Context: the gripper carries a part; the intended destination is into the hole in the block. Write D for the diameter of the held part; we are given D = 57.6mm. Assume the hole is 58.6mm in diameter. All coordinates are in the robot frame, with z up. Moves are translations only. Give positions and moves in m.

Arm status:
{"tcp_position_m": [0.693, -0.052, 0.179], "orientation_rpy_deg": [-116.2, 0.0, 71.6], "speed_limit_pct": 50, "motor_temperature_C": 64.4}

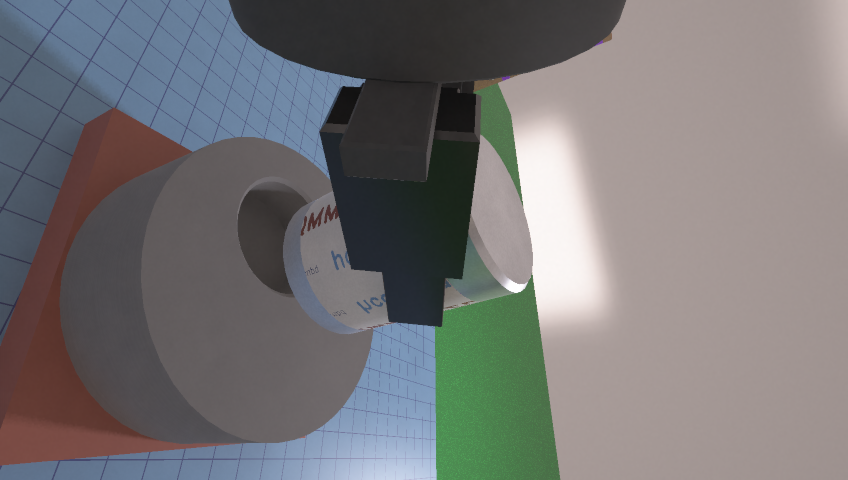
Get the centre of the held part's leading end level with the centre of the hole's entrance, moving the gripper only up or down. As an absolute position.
[0.693, -0.052, 0.140]
